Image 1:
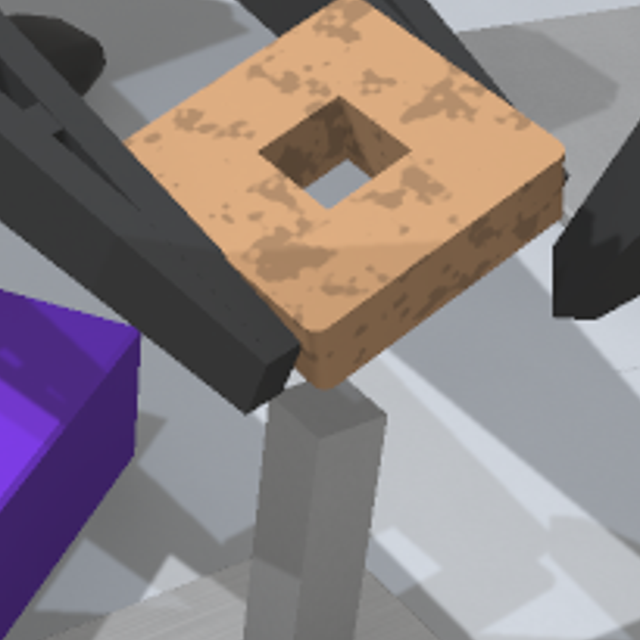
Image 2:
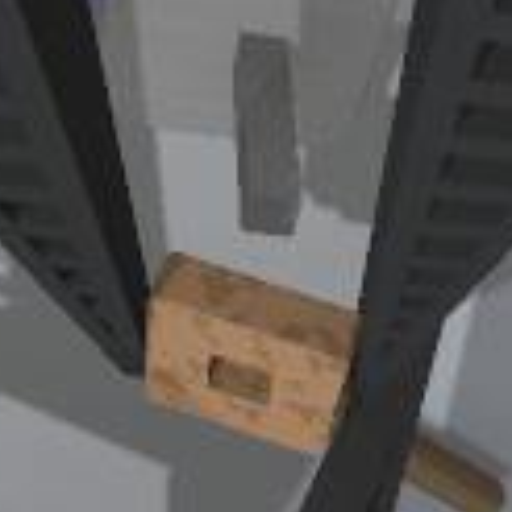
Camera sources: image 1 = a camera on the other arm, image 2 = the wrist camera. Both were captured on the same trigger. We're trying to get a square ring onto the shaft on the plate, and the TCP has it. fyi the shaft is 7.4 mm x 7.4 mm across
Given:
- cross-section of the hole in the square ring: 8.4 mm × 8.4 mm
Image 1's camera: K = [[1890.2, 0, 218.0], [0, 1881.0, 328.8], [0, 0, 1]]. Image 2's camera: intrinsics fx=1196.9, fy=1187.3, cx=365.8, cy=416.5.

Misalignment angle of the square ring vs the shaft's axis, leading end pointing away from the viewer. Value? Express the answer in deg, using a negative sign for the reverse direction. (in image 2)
-4
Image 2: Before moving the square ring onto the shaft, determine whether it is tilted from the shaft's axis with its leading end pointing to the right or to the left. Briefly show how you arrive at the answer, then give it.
Leading end at (258, 335)
10 mm back along its center line: (233, 397)
If it were straight, that would be at (261, 397)
The difference has a component of 28.9 px to the left
At about 8.02 px/mm, that's 28.9 / 8.02 = 3.6 mm
Its tail end leans asin(3.6 / 10) = 21° that way, so its leading end points to the right
So: right
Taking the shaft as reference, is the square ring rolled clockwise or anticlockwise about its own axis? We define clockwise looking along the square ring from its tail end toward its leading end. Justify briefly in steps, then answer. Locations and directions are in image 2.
Across its leading end, its midline runs from (166, 305) to (349, 366)
Matched to the shaft, that would run from (167, 301) to (348, 370)
So it's rolled about 4° anticlockwise
So: anticlockwise
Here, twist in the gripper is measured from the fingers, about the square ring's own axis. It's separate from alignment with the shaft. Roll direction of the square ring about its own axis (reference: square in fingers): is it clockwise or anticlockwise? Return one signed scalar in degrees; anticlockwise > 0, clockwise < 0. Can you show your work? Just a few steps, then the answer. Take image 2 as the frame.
Across its leading end, its midline runs from (166, 305) to (349, 366)
Square in the fingers, that would run from (166, 309) to (350, 362)
So it's rolled about 5° clockwise
So: -5
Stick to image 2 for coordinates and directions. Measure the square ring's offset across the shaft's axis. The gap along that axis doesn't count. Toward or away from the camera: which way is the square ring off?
Away from the camera
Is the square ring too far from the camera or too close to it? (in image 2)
Too far from the camera, by 1.0 mm.
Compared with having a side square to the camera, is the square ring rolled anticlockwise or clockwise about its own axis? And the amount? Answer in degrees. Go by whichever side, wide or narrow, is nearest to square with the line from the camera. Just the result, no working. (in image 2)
anticlockwise, 6°
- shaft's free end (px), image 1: (328, 404)
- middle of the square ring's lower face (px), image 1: (341, 214)
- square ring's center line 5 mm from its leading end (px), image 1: (336, 172)
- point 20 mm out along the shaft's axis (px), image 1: (354, 205)
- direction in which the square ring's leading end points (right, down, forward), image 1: [0.13, 0.60, 0.79]
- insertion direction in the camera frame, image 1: [-0.07, 0.82, 0.56]
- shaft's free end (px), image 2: (271, 216)
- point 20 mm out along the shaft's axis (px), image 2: (279, 325)
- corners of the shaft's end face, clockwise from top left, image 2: (250, 194), (302, 200), (291, 237), (240, 231)
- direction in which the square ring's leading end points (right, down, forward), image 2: [0.27, -0.82, 0.51]
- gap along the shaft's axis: 20.7 mm
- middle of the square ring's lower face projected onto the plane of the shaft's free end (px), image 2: (251, 222)
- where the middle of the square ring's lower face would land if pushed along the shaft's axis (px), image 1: (315, 422)
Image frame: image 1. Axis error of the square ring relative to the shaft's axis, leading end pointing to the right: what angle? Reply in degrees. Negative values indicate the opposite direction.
9
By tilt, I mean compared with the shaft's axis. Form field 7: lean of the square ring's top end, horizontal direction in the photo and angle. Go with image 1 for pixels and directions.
Left, 9°
